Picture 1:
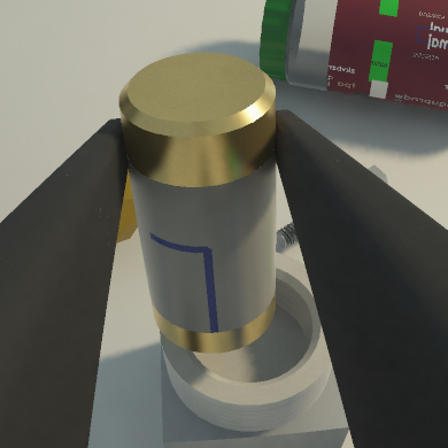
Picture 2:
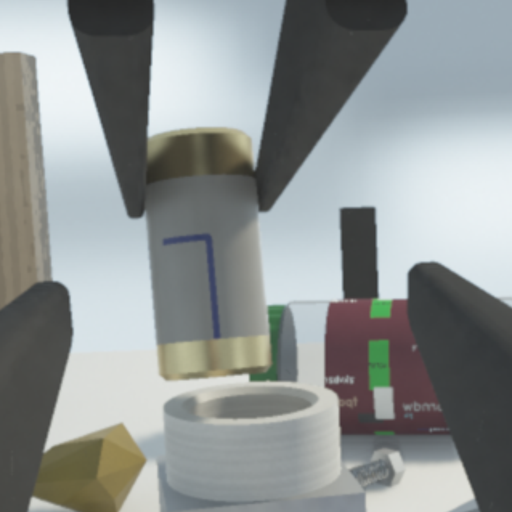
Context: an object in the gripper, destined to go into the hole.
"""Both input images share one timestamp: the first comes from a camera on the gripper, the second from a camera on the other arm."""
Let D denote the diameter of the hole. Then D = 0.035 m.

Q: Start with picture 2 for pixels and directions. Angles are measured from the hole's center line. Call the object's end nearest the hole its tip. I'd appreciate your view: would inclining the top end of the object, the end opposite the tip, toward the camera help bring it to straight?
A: Yes
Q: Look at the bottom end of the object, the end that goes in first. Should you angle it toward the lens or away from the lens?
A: away
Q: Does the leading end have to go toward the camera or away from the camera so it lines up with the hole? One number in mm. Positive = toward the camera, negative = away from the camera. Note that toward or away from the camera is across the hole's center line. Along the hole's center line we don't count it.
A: -1.1
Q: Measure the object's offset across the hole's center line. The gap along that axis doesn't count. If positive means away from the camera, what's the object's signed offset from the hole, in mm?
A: -1.1 mm
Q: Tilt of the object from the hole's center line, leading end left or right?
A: Right
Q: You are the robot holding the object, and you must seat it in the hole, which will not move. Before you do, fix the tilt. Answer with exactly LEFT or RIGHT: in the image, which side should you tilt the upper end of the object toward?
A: RIGHT
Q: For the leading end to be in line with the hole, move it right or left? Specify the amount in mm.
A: Right, 9.4 mm
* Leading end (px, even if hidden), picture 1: x=214, y=310
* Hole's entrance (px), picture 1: x=249, y=321
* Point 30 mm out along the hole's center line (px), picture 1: x=251, y=261
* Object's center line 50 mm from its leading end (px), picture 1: x=201, y=157
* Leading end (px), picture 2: x=215, y=376
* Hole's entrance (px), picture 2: x=250, y=401
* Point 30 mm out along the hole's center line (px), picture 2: x=245, y=297
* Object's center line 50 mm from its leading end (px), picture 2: x=201, y=200
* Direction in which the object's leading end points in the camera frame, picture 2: [0.09, 0.99, -0.06]
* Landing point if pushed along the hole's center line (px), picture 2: x=217, y=404
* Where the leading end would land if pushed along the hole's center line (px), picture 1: x=215, y=324
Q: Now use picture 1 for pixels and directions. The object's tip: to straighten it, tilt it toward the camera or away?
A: Away, by 11°.
